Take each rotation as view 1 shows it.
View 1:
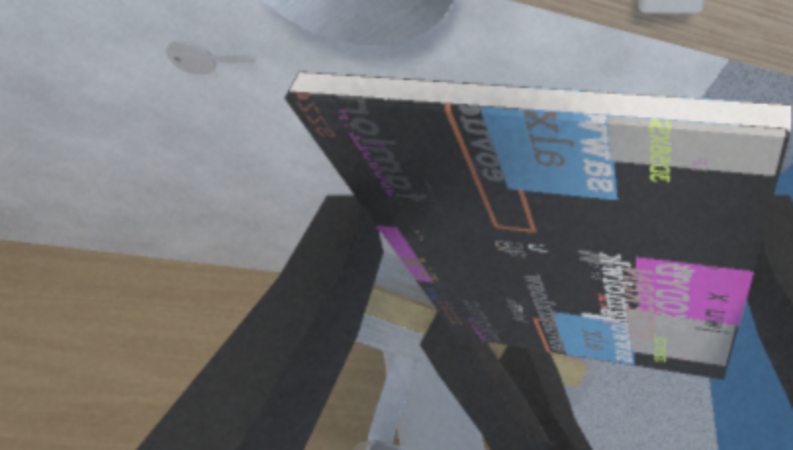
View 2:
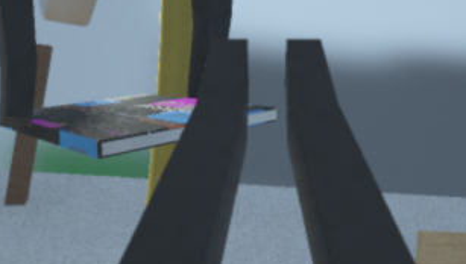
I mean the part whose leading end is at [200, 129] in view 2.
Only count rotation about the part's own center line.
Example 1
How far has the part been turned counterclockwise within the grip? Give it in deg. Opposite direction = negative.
-12
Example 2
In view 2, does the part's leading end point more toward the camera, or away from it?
toward
